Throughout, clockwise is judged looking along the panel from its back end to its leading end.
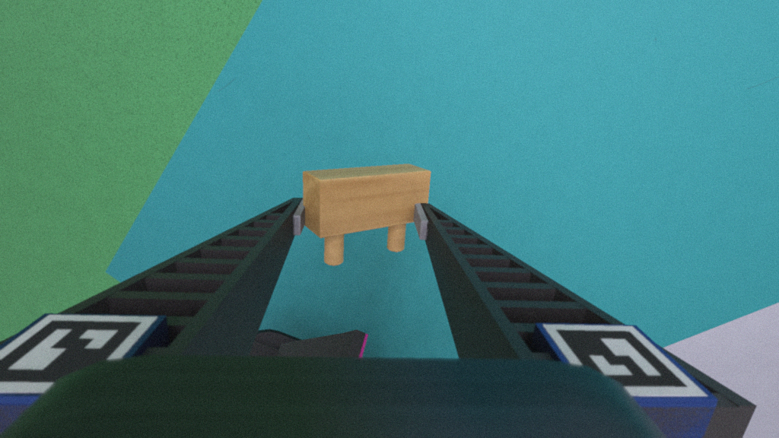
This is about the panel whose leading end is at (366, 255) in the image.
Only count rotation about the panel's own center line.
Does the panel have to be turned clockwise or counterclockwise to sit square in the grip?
Clockwise
